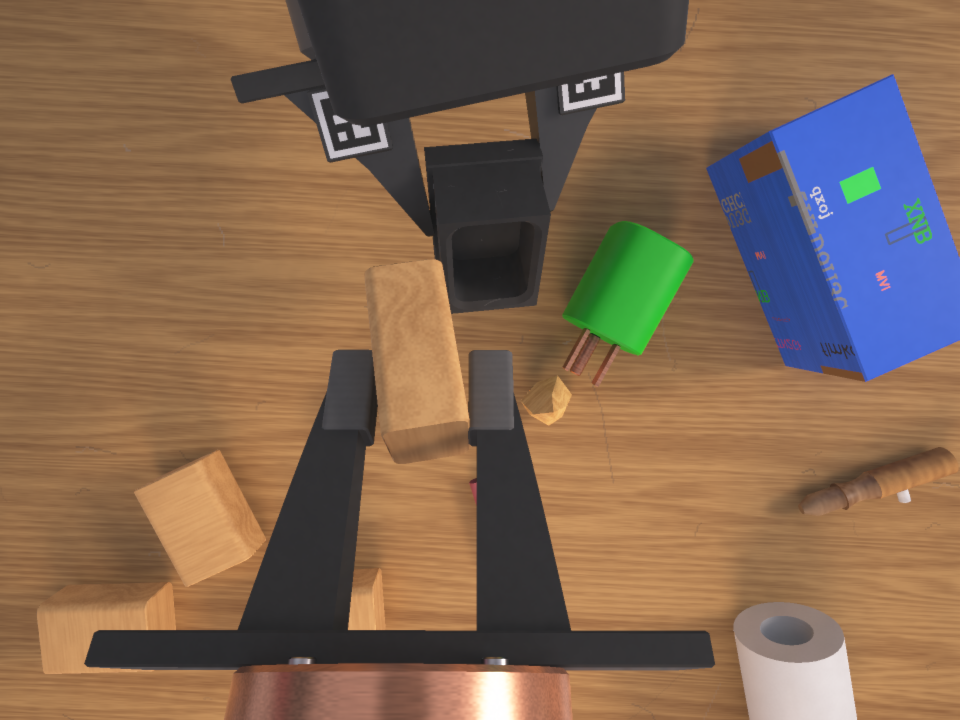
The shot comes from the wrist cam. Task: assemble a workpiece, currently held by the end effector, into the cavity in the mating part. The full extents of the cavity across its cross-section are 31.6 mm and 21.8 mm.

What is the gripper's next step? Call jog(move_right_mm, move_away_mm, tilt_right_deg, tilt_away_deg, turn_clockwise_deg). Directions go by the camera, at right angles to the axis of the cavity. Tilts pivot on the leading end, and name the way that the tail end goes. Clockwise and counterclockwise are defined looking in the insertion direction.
jog(24.0, -1.1, -3, -6, 0)
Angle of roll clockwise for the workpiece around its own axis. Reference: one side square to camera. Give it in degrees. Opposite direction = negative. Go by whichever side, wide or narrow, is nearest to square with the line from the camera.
-1
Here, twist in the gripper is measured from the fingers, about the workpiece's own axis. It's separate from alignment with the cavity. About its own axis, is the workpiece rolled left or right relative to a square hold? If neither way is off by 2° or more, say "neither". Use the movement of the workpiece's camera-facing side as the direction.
neither
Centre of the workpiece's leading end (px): (407, 293)
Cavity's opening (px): (493, 269)
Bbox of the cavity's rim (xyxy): [451, 224, 537, 307]
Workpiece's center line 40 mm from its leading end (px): (427, 432)
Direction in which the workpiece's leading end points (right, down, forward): [-0.17, -0.90, 0.40]
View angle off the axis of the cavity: 51°
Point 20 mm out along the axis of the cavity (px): (503, 329)
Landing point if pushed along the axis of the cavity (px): (406, 282)
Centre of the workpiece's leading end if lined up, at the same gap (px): (494, 280)
